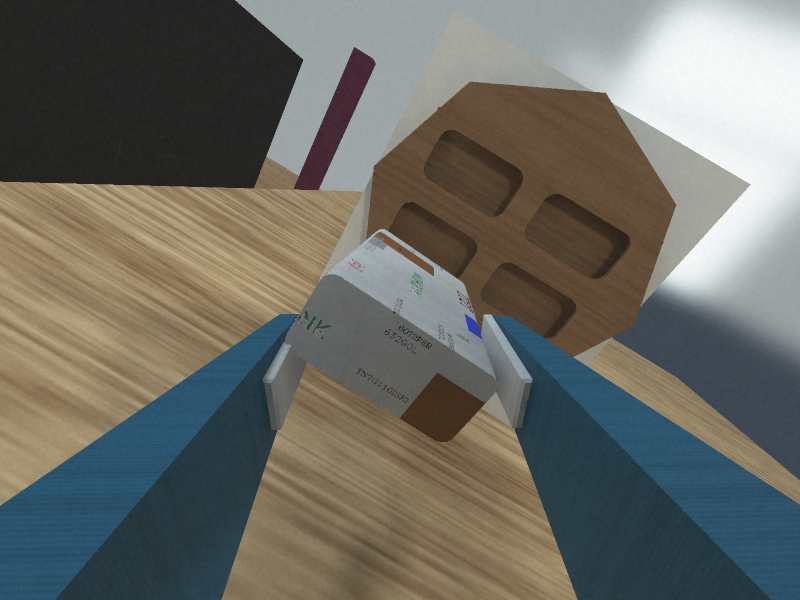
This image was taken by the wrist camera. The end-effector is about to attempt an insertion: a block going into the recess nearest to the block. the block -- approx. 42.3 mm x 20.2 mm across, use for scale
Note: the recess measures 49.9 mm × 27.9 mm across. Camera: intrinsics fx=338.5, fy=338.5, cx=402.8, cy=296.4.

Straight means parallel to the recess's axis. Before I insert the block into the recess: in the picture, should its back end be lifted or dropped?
Lifted

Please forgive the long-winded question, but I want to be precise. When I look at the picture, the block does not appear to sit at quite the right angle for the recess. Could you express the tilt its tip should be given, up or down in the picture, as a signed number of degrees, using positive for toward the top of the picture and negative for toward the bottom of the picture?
-3°

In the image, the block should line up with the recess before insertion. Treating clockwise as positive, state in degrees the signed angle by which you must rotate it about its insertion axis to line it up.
-4°

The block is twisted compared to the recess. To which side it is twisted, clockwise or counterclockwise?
Clockwise

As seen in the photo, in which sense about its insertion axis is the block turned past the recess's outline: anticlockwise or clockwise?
clockwise

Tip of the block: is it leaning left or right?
Left.

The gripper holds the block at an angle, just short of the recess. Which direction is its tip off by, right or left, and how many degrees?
Left, 7 degrees

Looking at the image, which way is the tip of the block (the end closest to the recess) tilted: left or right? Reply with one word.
left

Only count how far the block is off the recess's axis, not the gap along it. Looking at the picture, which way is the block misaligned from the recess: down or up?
Down

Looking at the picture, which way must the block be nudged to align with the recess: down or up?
Up

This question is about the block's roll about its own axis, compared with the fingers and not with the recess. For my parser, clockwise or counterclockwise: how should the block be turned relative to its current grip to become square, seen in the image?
counterclockwise

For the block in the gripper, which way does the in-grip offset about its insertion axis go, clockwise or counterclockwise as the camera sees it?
clockwise

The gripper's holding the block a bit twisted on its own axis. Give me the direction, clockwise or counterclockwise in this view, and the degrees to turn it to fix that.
Counterclockwise, 32°
